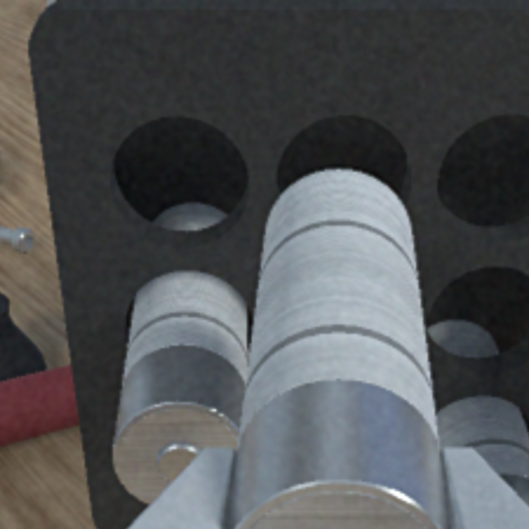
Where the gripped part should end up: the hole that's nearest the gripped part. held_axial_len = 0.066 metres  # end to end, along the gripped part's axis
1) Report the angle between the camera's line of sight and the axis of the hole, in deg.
23°
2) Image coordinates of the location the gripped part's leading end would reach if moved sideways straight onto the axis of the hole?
[361, 275]
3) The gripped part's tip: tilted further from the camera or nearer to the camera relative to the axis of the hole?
Further
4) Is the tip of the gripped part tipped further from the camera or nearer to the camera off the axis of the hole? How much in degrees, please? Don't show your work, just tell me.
Further, 2°
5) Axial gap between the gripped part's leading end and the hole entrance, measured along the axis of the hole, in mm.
30.4 mm
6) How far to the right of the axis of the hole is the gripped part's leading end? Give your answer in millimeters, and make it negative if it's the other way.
-2.1
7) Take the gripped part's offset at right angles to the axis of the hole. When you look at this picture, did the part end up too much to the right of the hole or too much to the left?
left
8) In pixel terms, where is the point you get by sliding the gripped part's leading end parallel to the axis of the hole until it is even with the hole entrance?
[323, 150]
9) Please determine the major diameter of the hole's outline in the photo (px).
137 px
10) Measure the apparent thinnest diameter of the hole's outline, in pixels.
129 px
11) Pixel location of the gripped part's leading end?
[338, 239]
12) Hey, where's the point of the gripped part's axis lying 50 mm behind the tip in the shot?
[338, 468]
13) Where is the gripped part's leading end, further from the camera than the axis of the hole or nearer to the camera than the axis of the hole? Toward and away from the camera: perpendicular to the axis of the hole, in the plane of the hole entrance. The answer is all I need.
Nearer
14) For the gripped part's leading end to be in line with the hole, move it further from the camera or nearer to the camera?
Further
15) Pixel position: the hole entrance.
[344, 182]
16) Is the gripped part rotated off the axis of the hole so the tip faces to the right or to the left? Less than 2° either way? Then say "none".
Right
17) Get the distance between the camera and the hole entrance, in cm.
17.7 cm
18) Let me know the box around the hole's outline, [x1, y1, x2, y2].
[276, 115, 411, 245]
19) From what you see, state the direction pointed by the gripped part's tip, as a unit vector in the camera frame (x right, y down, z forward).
[0.00, -0.57, 0.82]
